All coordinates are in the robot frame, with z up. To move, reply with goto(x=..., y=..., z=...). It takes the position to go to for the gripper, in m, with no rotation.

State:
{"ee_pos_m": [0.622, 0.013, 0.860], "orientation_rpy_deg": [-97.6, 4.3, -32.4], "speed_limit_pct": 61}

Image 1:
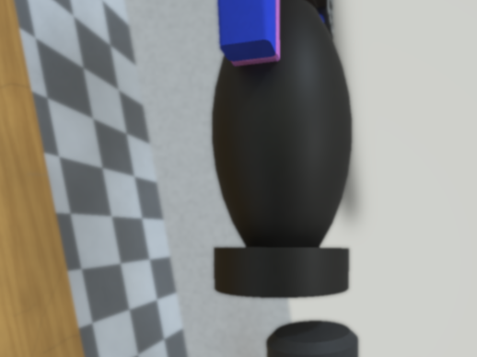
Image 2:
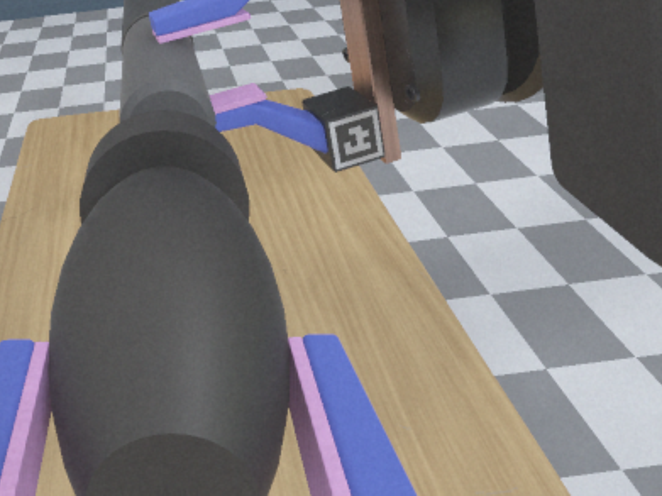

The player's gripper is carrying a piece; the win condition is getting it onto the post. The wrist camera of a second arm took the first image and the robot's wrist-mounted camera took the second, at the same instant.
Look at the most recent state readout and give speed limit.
61%
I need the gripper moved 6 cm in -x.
goto(x=0.562, y=0.013, z=0.860)
